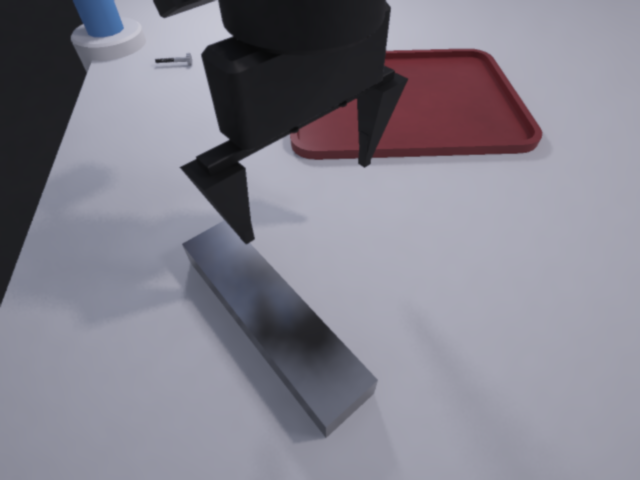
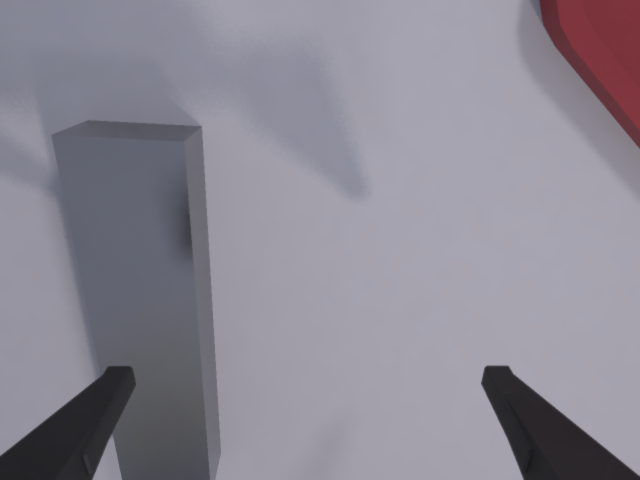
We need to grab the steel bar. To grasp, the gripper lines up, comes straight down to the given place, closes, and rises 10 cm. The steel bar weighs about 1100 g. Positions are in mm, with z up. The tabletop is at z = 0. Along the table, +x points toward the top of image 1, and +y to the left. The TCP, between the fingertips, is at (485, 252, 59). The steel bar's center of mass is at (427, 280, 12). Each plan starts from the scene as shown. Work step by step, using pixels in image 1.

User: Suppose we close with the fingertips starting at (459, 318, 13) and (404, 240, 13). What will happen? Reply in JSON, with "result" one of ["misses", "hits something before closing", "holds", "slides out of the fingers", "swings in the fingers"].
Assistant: Open fingertips: (218, 272) and (329, 344)
Their height above the table: 13 mm
Way in: a finger hits the steel bar at (327, 341).
Answer: {"result": "hits something before closing"}

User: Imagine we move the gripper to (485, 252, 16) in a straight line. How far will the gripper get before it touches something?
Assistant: Path of the gripper's tip: (310, 198) to (312, 240)
Height above the table: 59 mm to 16 mm
After 37 mm, a finger hits the steel bar at (256, 268).
Answer: About 37 mm

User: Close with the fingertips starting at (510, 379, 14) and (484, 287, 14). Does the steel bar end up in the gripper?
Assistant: Open fingertips: (152, 218) and (265, 243)
Their height above the table: 14 mm
Way in: clear.
The fingers overlap it by 9 mm from their tips.
They only catch its edge, so the first finger pushes it aside.
Answer: No

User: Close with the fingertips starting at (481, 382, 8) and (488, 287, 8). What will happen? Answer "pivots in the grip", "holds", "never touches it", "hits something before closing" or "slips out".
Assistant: Open fingertips: (141, 252) and (267, 244)
Their height above the table: 8 mm
Way in: clear.
The fingers overlap it by 15 mm from their tips.
They meet a corner or a slope.
That's too steep for friction to hold.
Answer: slips out

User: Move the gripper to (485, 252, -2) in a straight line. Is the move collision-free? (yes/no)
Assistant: Path of the gripper's tip: (310, 198) to (313, 255)
Height above the table: 59 mm to -2 mm
After 37 mm, a finger hits the steel bar at (256, 268).
Answer: no

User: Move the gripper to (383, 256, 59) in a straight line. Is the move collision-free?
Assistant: Path of the gripper's tip: (310, 198) to (300, 344)
Height above the table: 59 mm to 59 mm
Nothing is in the way.
Answer: Yes.
